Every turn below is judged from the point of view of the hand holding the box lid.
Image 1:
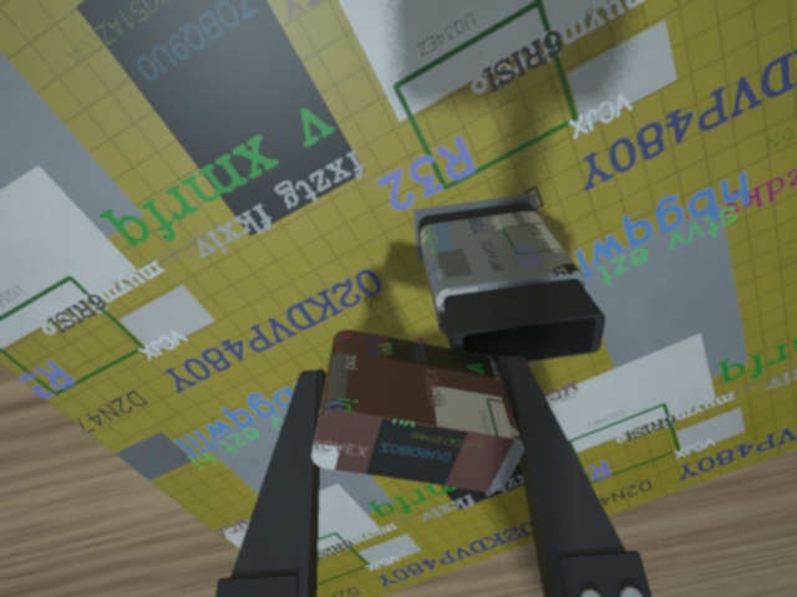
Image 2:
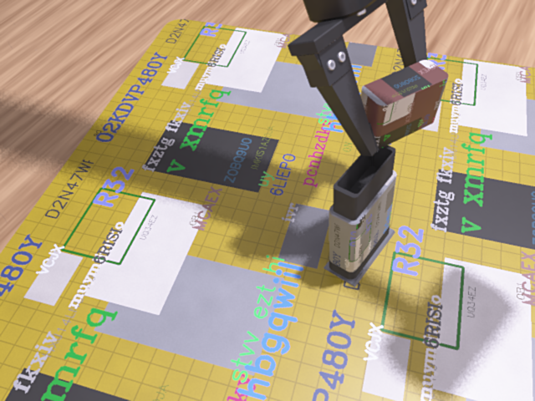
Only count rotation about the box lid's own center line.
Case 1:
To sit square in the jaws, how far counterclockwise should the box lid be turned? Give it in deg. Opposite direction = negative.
18
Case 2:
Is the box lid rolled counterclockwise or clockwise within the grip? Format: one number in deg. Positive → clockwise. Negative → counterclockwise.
18
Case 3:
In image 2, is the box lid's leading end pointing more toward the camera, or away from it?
away
